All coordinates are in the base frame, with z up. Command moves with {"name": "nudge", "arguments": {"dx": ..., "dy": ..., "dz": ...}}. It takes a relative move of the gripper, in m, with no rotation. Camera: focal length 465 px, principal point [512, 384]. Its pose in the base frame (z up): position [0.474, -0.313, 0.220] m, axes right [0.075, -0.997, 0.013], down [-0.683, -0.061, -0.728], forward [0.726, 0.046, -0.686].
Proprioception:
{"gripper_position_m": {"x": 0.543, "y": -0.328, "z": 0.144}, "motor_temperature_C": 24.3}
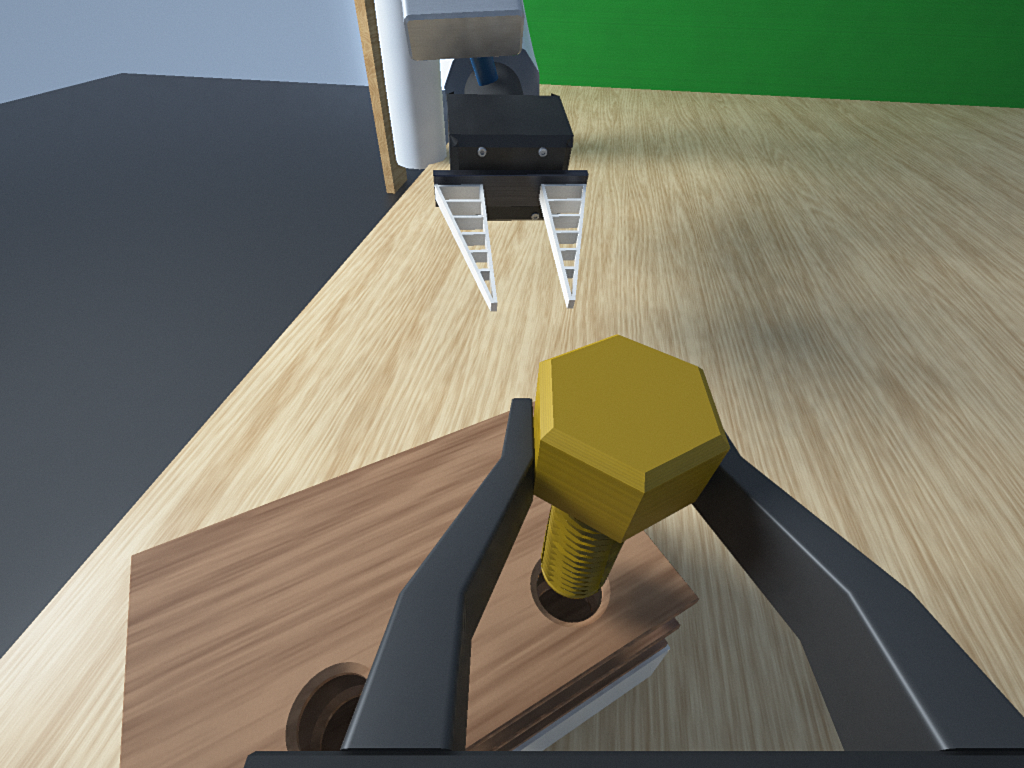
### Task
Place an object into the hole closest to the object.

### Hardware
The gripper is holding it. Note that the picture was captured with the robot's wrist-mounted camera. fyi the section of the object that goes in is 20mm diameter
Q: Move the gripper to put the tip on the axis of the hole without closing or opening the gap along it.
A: {"name": "nudge", "arguments": {"dx": -0.001, "dy": 0.000, "dz": 0.000}}
